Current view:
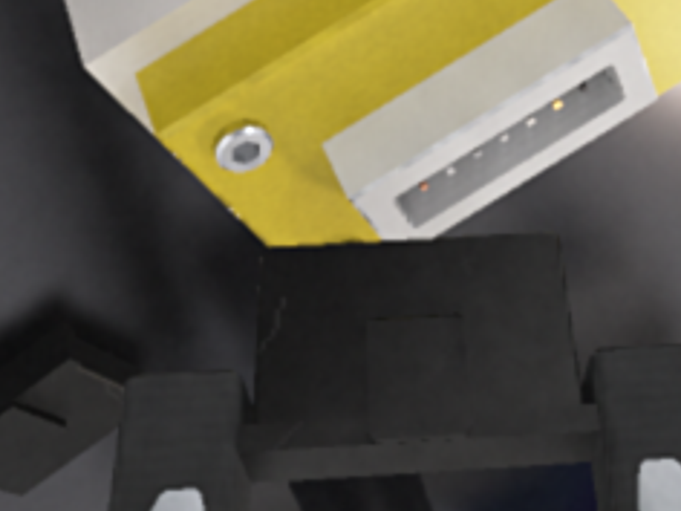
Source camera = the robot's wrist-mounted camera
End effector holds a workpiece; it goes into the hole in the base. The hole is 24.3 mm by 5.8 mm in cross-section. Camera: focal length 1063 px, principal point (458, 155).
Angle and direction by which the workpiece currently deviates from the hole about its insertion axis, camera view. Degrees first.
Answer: 20.9° clockwise
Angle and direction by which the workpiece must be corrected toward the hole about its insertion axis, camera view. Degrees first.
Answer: 20.9° counterclockwise
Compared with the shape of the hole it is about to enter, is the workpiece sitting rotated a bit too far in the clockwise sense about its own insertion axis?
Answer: Yes
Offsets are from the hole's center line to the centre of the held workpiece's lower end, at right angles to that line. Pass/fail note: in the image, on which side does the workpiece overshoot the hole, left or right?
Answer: Left
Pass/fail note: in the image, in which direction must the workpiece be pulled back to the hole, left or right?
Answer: Right
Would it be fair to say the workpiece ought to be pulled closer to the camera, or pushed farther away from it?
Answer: pushed
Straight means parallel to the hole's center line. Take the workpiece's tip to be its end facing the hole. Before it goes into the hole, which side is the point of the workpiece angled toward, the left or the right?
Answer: It's angled toward the right.
